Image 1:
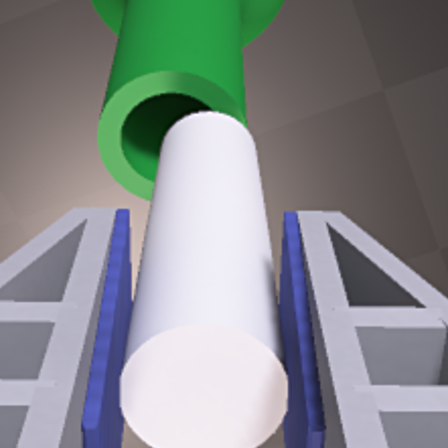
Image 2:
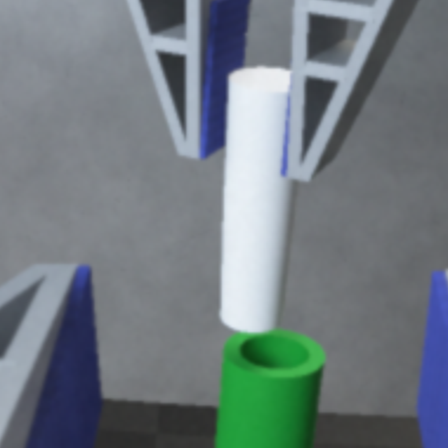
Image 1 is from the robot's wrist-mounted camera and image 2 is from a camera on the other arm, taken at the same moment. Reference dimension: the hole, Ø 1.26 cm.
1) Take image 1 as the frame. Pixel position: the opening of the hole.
x=172, y=140
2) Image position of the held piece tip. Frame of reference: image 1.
x=208, y=156
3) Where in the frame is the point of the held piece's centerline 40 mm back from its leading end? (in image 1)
x=204, y=371
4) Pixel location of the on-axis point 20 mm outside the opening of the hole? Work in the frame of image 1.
x=165, y=229
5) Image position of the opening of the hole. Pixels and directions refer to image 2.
x=274, y=351
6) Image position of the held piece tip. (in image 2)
x=251, y=316
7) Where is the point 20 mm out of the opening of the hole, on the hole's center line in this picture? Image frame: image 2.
x=285, y=248
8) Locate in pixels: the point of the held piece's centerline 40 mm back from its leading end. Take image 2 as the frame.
x=268, y=97
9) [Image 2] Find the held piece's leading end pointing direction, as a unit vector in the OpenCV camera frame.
[-0.07, 0.90, 0.42]
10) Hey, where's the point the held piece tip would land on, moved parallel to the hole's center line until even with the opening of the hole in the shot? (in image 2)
x=248, y=349
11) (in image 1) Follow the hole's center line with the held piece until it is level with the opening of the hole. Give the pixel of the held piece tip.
x=208, y=130
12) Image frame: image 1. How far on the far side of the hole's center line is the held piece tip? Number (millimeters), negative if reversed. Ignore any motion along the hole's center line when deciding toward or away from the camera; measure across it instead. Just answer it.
-2
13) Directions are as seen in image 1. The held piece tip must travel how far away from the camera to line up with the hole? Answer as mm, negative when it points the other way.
2
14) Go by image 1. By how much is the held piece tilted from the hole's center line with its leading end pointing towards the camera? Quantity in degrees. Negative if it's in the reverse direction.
-3
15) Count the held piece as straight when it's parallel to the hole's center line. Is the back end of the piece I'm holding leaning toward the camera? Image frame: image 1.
Yes.
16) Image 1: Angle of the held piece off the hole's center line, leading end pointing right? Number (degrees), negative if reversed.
0
